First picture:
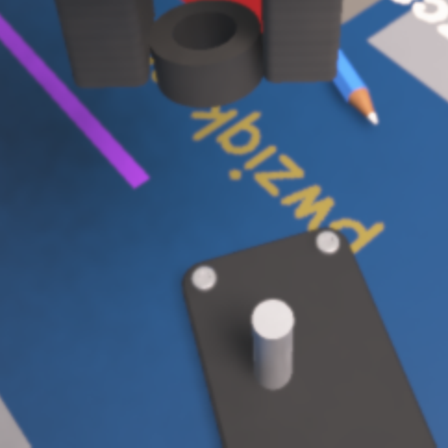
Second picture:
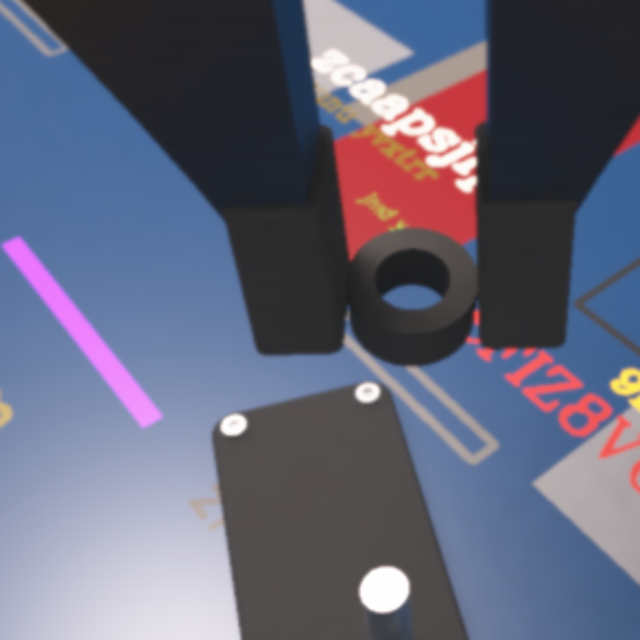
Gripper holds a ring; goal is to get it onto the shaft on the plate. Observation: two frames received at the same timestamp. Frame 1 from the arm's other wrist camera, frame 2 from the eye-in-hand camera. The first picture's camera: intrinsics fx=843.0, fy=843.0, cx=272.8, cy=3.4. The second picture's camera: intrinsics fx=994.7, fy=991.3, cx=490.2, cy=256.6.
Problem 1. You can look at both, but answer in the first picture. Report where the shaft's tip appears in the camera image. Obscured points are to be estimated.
[272, 319]
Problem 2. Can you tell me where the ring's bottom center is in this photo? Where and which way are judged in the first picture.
[210, 73]
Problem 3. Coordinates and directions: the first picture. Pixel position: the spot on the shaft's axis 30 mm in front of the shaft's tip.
[272, 238]
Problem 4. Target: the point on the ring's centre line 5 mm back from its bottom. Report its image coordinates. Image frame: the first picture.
[206, 45]
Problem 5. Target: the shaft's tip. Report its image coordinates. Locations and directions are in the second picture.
[384, 589]
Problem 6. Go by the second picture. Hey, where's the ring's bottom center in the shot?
[412, 314]
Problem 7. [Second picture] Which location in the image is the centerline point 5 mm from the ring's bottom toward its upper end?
[412, 291]
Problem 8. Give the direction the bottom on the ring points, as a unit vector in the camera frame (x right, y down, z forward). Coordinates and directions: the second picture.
[-0.07, 0.61, 0.79]
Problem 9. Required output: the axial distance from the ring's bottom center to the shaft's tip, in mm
71.6 mm
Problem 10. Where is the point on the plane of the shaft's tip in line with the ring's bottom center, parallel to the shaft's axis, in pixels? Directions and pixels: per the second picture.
[434, 597]
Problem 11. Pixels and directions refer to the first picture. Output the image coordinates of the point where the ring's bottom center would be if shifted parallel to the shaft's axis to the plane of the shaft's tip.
[229, 312]
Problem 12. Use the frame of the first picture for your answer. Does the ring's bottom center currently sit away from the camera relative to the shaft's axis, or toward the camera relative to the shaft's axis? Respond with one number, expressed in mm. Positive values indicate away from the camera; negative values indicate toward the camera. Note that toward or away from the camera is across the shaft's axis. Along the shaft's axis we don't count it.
2.0
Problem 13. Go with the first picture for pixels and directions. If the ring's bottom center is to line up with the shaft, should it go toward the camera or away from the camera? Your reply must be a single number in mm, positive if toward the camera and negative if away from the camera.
2.0
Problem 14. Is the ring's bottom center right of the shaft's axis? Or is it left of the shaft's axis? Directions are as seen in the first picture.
Left
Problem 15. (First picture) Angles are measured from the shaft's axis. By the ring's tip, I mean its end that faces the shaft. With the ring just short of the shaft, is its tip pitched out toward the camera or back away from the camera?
Out toward the camera
